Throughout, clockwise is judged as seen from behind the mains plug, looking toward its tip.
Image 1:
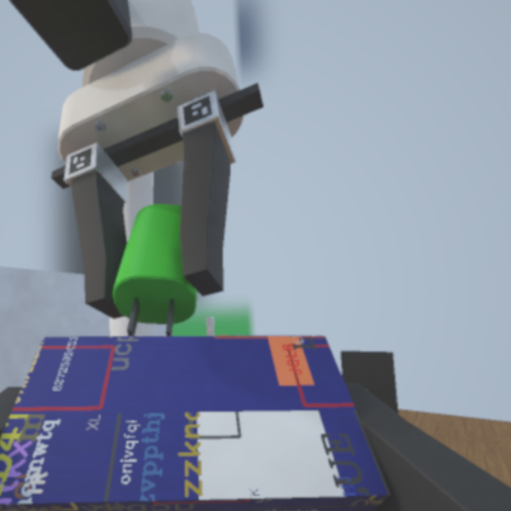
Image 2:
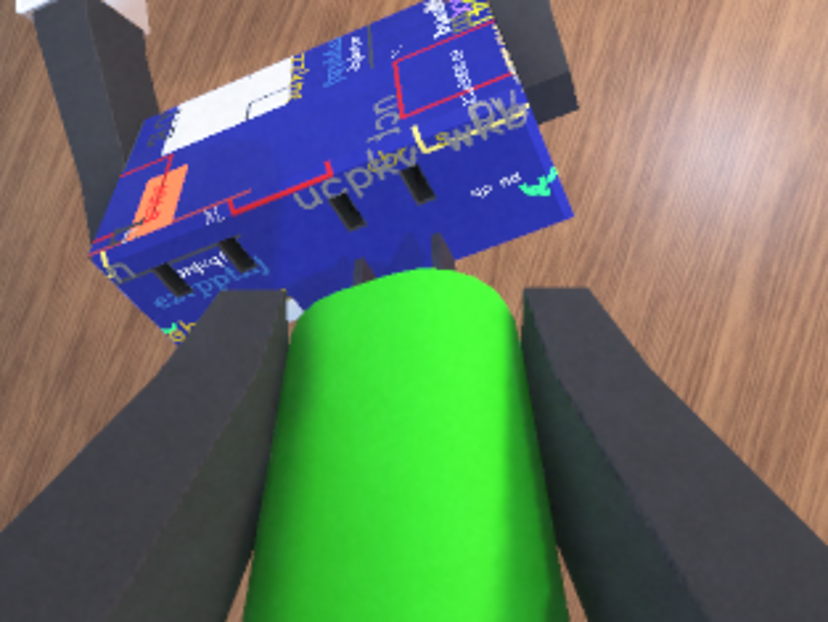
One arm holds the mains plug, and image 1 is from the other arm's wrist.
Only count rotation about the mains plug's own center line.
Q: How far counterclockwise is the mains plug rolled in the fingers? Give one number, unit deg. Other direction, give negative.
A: 23
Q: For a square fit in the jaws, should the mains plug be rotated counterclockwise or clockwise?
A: clockwise
